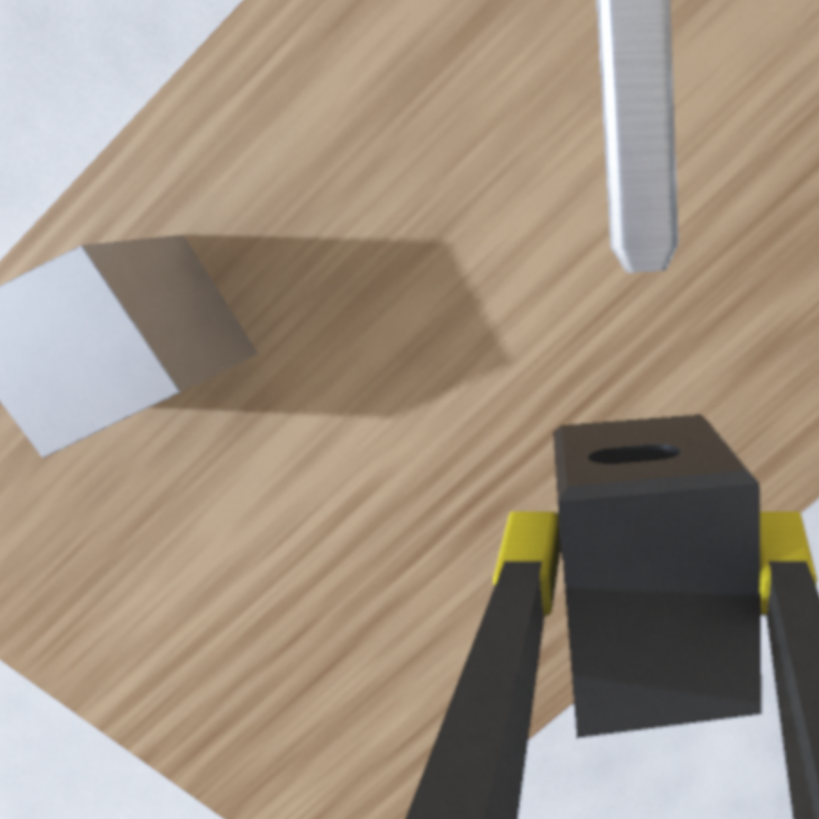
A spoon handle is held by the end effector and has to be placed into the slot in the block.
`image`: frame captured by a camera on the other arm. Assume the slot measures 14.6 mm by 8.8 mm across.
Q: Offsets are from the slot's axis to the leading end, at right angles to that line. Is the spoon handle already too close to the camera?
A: No
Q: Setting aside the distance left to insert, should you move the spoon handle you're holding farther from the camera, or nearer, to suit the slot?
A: Nearer
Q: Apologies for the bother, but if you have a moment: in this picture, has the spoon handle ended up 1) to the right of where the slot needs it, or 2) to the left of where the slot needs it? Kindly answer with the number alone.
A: 1
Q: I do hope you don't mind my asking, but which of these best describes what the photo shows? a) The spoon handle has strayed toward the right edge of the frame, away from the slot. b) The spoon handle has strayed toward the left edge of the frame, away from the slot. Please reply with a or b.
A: a
